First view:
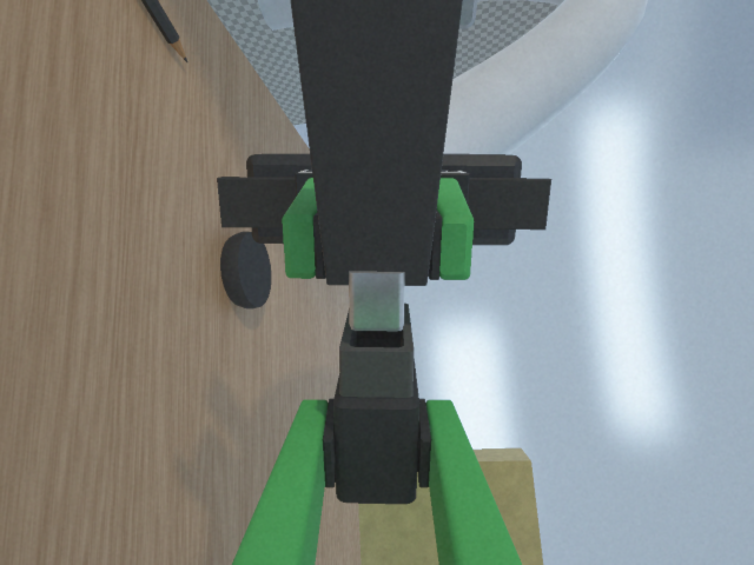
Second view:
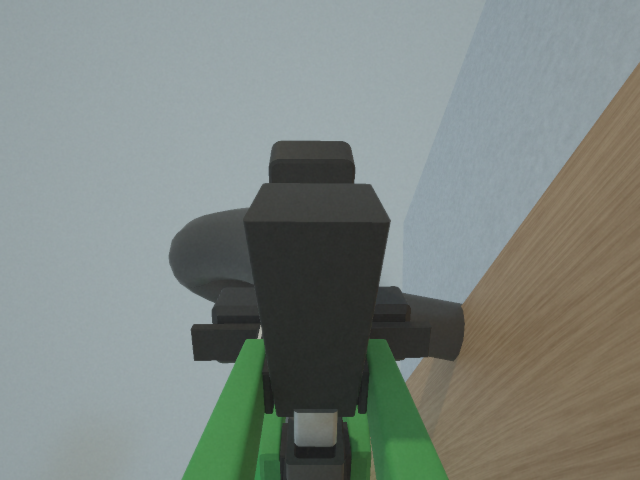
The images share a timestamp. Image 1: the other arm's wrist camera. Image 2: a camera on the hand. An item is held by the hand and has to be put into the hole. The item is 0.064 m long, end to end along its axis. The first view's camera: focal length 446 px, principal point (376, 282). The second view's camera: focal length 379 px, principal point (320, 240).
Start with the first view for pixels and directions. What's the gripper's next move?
It's lined up and straight, so guide it straight in.
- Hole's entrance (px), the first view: (378, 323)
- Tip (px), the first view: (377, 310)
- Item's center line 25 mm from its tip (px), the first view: (378, 201)
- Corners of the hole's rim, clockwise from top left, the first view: (357, 305), (401, 305), (404, 347), (348, 347)
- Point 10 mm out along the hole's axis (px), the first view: (378, 283)
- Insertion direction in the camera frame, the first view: [0.00, 0.96, 0.29]
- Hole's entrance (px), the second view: (315, 419)
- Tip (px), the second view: (315, 410)
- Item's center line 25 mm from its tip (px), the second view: (316, 340)
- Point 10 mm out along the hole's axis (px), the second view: (315, 393)
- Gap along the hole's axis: 3.4 mm
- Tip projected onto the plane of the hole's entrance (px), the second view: (315, 419)
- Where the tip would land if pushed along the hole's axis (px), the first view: (377, 323)
